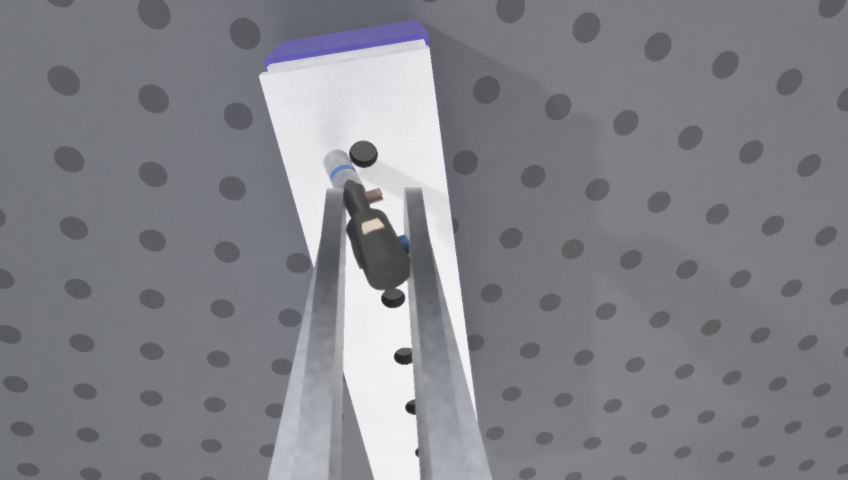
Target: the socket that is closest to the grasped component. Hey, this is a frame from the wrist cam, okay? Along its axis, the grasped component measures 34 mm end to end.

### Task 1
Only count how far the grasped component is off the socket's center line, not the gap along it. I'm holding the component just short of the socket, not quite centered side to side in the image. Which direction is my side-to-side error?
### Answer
Leftward.

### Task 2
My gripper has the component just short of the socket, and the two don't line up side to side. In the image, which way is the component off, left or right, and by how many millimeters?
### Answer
Left, 6 mm

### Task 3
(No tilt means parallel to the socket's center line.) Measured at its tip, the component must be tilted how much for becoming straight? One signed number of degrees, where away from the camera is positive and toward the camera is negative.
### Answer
+11°

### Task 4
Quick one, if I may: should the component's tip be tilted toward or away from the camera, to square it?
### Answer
Away

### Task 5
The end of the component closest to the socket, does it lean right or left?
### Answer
It leans left.

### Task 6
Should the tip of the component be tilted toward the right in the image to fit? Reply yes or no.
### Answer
yes

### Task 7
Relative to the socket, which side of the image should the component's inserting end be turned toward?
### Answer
Right
